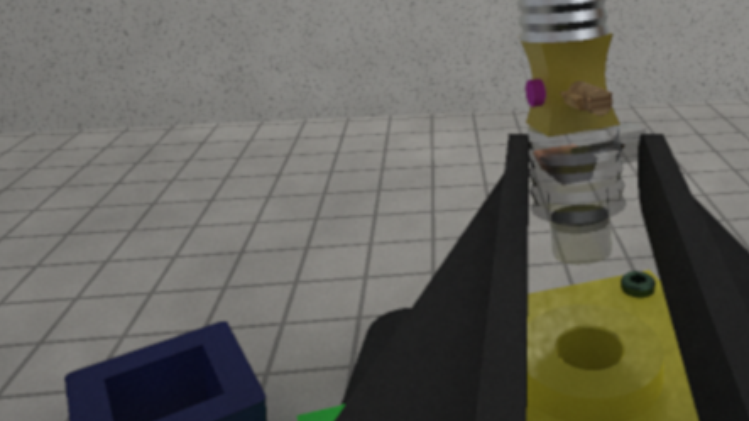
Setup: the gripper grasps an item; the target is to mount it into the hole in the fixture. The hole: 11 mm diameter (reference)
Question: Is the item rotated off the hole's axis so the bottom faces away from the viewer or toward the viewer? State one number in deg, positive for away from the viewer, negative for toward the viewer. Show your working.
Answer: Bottom at (582, 252)
30 mm back along its center line: (568, 85)
If it were straight, that would be at (584, 89)
The difference has a component of 5.1 px away from the viewer
At about 1.71 px/mm, that's 5.1 / 1.71 = 3.0 mm
Its tail end leans asin(3.0 / 30) = 6° that way, so its bottom points toward the viewer
So: -6

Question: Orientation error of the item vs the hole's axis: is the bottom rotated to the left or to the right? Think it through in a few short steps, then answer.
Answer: Bottom at (582, 252)
30 mm back along its center line: (568, 85)
If it were straight, that would be at (584, 89)
The difference has a component of 16.1 px to the left
At about 5.79 px/mm, that's 16.1 / 5.79 = 2.8 mm
Its tail end leans asin(2.8 / 30) = 5° that way, so its bottom points to the right
So: right

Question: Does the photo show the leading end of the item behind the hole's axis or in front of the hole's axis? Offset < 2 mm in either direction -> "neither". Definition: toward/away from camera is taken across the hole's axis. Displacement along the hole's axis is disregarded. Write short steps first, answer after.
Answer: Bottom at (582, 252), hole at (589, 346)
Gap along the axis ≈ 10.5 mm
Pushed straight in, it lands at (581, 307)
Its miss has a component of 39.2 px away from the viewer
Scale that way ≈ 3.55 px/mm
Offset = 39.2 / 3.55 = 11.0 mm
So: behind

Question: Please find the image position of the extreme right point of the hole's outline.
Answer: (623, 348)

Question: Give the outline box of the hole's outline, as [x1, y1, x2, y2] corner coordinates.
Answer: [556, 326, 623, 369]

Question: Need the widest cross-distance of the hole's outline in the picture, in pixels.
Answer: 67 px

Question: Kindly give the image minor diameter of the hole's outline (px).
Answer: 42 px

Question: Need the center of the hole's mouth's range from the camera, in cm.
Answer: 13.7 cm

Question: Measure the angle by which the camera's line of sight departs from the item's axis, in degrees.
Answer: 67°

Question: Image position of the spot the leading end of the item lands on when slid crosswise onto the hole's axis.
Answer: (590, 287)
